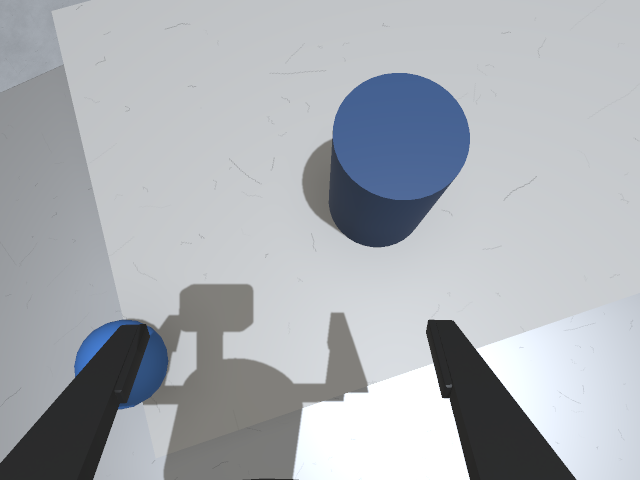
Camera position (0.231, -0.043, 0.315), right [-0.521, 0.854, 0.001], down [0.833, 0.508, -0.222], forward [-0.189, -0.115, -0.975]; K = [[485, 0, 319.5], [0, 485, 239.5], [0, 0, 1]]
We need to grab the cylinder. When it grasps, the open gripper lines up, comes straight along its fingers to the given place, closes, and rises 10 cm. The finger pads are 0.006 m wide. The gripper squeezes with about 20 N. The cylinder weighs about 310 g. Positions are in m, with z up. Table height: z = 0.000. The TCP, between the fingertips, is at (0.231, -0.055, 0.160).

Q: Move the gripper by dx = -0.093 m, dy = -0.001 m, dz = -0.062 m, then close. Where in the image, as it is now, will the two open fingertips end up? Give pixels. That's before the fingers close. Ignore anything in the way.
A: (305, 163) and (489, 160)

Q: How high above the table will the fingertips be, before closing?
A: 0.098 m

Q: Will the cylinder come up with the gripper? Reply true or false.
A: true

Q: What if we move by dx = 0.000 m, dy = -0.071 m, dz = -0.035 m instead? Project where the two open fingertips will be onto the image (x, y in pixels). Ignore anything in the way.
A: (36, 240) and (254, 237)

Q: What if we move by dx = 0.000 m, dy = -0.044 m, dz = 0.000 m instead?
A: (38, 258) and (308, 254)

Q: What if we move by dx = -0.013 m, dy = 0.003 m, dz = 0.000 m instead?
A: (179, 297) and (453, 293)

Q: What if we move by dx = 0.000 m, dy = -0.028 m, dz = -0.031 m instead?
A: (118, 294) and (346, 291)

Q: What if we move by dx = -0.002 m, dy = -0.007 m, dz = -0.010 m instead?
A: (146, 314) and (405, 310)

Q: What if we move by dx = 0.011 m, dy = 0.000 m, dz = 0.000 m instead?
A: (127, 360) and (409, 356)

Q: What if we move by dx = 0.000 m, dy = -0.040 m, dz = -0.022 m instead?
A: (81, 274) and (319, 271)
